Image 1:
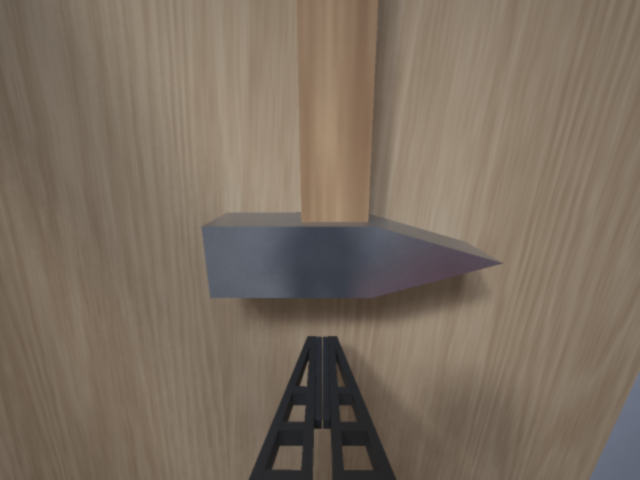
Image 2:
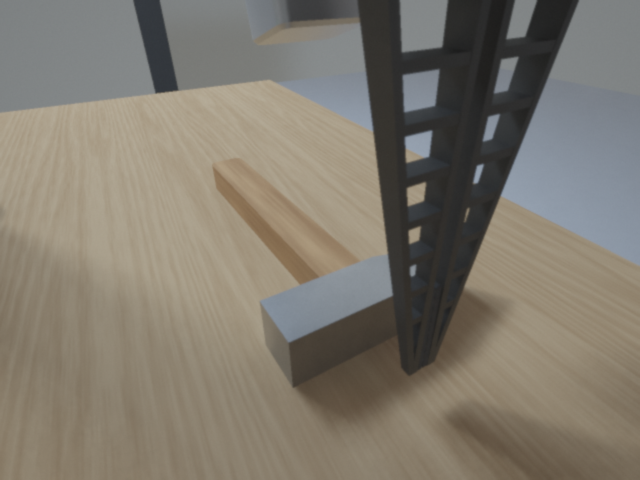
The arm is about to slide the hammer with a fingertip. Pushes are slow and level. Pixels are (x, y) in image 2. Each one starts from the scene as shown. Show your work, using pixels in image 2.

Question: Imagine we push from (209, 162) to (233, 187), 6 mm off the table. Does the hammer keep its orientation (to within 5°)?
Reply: Center of mass: (347, 294)
The line of the push goes through the center of mass.
That leaves almost no lever to turn it.
Answer: Yes

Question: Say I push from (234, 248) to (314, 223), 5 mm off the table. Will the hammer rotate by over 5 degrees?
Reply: Center of mass: (347, 294)
Looking along the push, its line passes 77 mm left of the center of mass.
Pushing on the left turns it clockwise.
Answer: Yes
